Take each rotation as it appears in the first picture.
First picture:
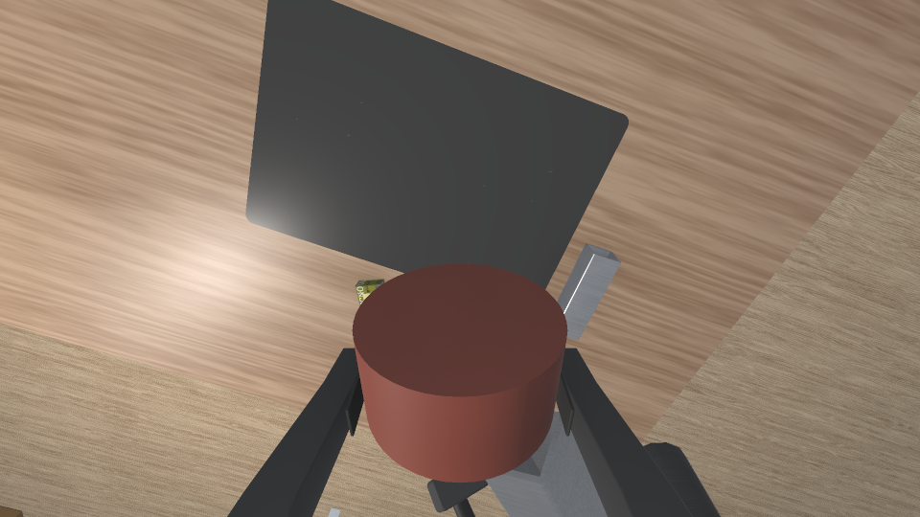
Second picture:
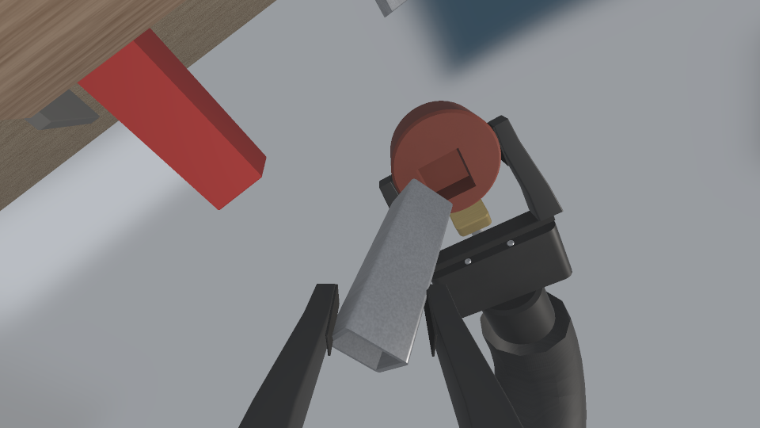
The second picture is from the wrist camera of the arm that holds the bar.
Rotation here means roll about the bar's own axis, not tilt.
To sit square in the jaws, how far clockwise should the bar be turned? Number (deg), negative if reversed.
27
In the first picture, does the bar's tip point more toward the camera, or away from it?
toward
